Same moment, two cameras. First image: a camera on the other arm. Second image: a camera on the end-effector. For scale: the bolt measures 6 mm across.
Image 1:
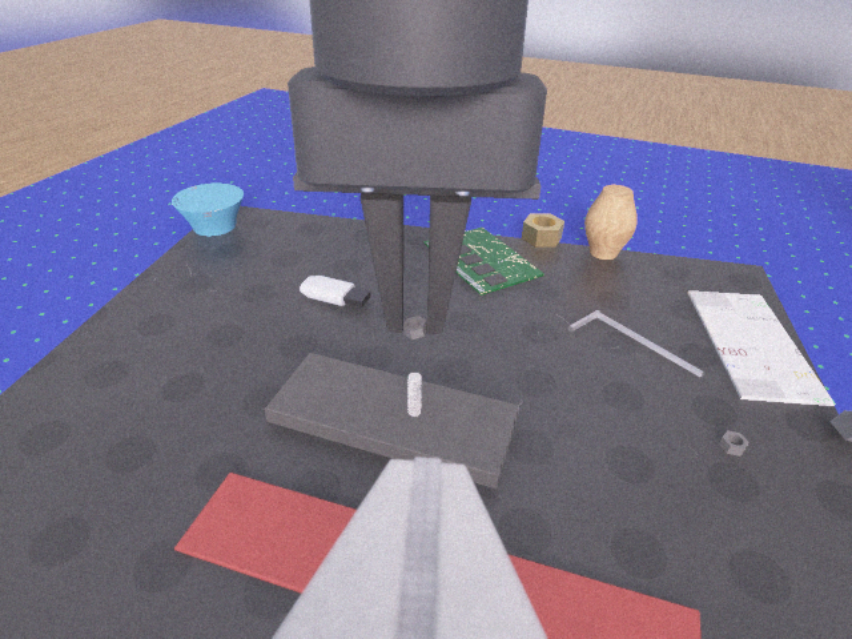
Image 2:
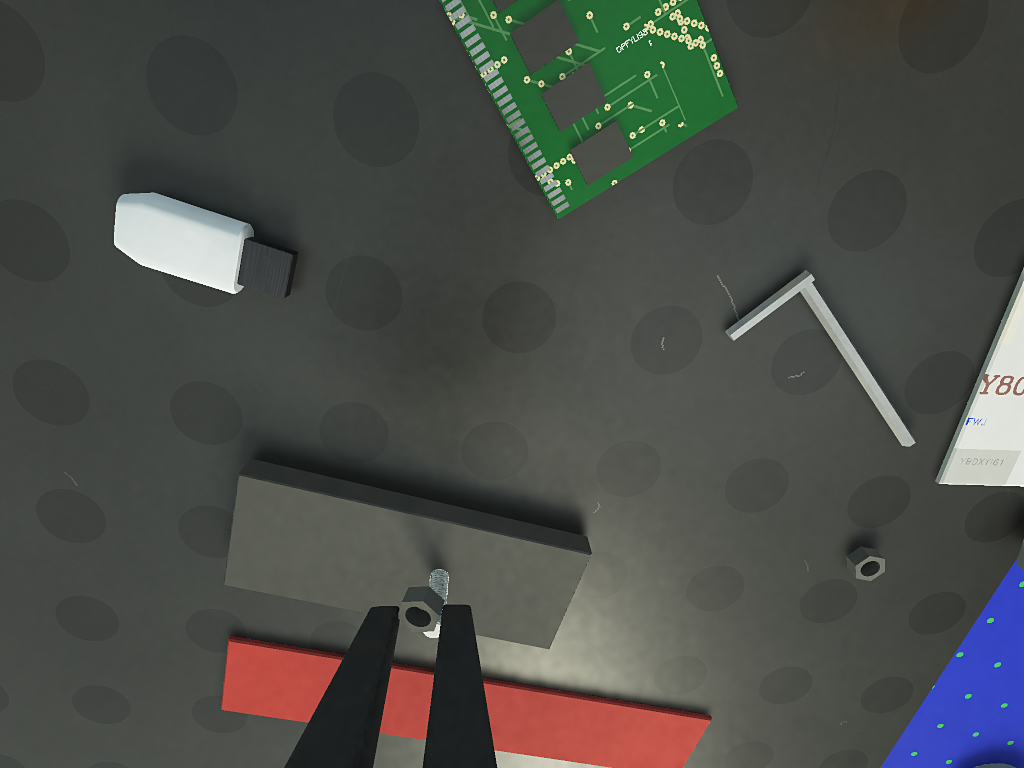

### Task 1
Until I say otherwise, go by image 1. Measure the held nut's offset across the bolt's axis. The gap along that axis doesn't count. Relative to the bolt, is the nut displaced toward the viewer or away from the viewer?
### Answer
Away from the viewer
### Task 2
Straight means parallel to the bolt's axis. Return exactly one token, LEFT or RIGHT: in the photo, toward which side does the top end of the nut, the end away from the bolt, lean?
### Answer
LEFT
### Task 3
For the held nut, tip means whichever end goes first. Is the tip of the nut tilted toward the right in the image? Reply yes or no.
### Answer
yes
